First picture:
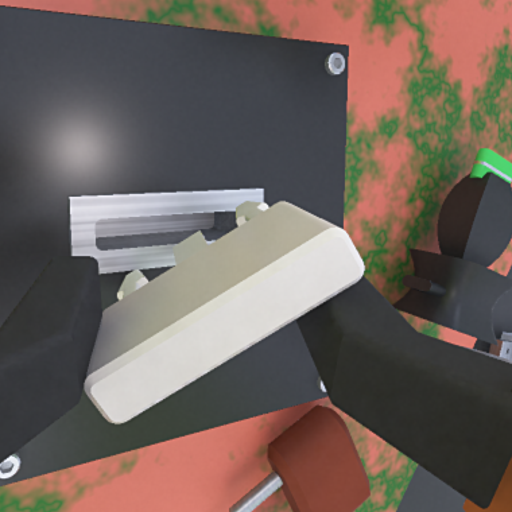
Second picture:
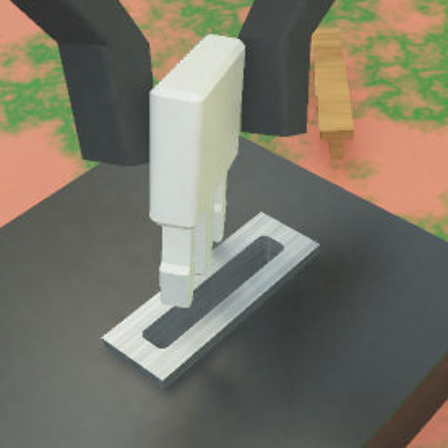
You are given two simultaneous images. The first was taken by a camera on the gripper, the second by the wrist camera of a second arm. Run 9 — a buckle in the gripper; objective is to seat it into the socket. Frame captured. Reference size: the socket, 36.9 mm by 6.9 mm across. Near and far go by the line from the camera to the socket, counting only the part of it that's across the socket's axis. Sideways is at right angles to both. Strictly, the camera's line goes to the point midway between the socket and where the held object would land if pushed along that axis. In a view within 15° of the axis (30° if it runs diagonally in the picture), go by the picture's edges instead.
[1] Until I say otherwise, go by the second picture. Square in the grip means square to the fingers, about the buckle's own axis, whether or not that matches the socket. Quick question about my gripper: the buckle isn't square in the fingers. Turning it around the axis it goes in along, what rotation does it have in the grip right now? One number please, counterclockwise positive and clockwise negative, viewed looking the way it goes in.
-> 32°

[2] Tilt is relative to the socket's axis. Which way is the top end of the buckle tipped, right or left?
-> It's tipped right.

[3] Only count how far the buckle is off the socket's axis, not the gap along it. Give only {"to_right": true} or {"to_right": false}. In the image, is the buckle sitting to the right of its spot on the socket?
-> {"to_right": false}

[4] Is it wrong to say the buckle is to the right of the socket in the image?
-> Yes

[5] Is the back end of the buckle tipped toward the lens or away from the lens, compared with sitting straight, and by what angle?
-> Away from the lens, 15°

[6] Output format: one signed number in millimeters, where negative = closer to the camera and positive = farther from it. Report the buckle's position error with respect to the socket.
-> 1.8

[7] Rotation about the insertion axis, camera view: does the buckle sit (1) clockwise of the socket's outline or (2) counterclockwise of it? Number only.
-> 2

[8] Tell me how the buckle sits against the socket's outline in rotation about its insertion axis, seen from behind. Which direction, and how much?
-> Counterclockwise, 32 degrees
